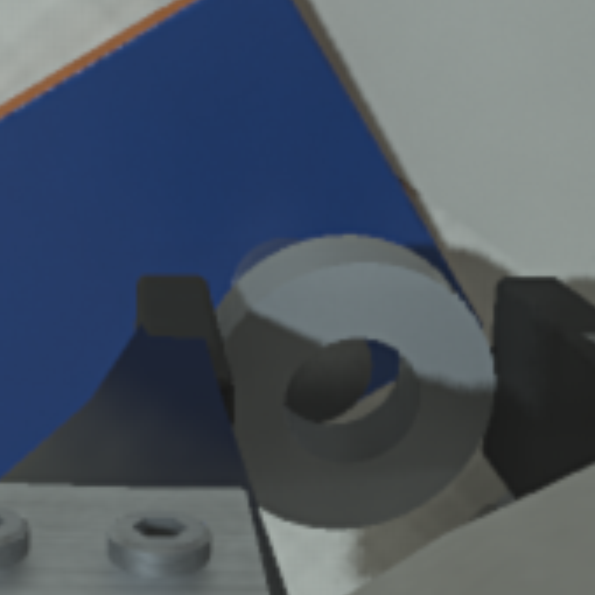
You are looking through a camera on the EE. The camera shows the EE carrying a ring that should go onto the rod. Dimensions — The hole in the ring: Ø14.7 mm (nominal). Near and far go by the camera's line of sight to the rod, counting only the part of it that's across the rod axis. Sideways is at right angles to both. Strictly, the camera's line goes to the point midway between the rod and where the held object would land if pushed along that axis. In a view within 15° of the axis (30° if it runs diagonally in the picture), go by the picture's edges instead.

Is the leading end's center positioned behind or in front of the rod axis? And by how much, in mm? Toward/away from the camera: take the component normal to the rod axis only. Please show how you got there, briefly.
Leading end at [336, 365], rod at [311, 369]
Gap along the axis ≈ 4.3 mm
Pushed straight on, it lands at [331, 352]
Its miss has a component of 9.7 px toward the viewer
Scale that way ≈ 7.85 px/mm
Offset = 9.7 / 7.85 = 1.2 mm
Final answer: in front, 1.2 mm
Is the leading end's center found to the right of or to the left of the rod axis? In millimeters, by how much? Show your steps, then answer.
Leading end at [336, 365], rod at [311, 369]
Gap along the axis ≈ 4.3 mm
Pushed straight on, it lands at [331, 352]
Its miss has a component of 24.6 px to the right
Scale that way ≈ 8.68 px/mm
Offset = 24.6 / 8.68 = 2.8 mm
Final answer: right, 2.8 mm
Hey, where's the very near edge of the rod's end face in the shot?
[292, 316]
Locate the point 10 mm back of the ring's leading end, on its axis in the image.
[352, 401]
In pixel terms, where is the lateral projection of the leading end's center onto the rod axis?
[316, 383]
